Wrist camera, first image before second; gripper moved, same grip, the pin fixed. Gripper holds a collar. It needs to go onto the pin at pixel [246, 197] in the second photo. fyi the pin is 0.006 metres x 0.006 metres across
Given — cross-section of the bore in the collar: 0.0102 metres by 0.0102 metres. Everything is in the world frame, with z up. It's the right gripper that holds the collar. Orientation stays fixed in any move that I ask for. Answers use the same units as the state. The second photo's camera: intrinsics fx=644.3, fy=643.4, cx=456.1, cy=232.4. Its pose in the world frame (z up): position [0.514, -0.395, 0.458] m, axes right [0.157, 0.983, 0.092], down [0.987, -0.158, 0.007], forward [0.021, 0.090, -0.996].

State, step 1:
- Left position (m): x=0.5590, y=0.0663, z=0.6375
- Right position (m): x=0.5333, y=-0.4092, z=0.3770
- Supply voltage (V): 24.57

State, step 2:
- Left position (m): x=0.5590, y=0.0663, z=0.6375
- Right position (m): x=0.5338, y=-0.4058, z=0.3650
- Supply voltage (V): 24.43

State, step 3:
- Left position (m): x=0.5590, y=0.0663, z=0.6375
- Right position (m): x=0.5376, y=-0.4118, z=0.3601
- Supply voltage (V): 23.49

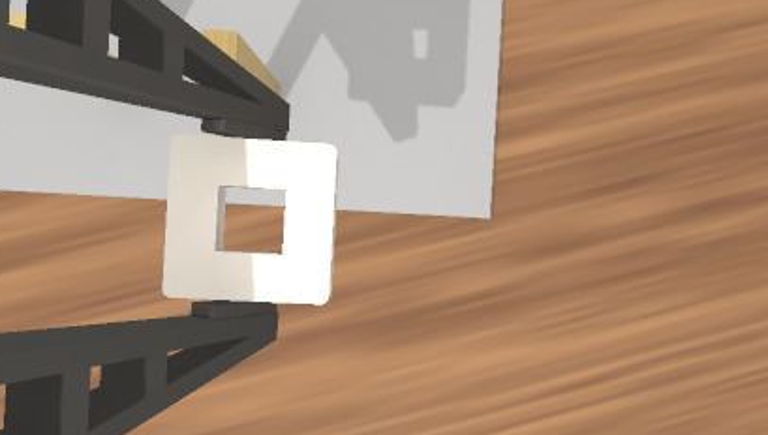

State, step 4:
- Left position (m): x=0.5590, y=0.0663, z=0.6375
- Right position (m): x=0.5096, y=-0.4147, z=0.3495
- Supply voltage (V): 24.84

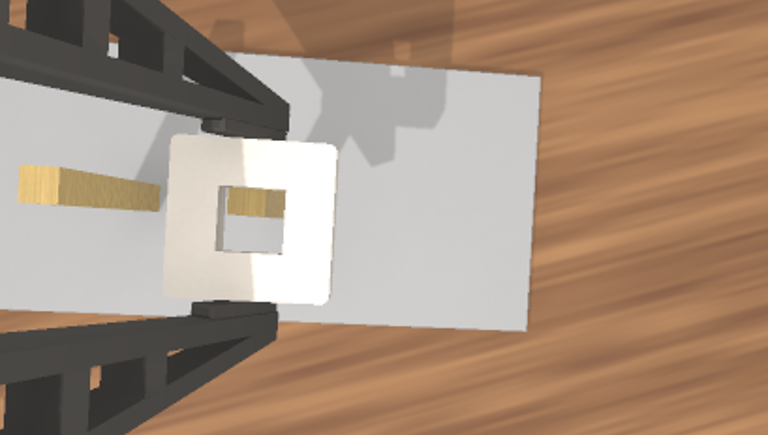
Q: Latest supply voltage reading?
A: 24.84 V
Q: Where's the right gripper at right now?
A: x=0.5096, y=-0.4147, z=0.3495
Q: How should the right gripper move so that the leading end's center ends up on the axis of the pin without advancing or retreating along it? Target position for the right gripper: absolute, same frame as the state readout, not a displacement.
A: x=0.5056, y=-0.4157, z=0.3495
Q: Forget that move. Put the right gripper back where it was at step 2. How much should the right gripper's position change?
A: x=0.0242, y=0.0089, z=0.0155
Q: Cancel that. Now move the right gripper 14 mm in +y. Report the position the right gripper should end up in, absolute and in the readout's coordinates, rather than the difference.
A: x=0.5096, y=-0.4007, z=0.3495
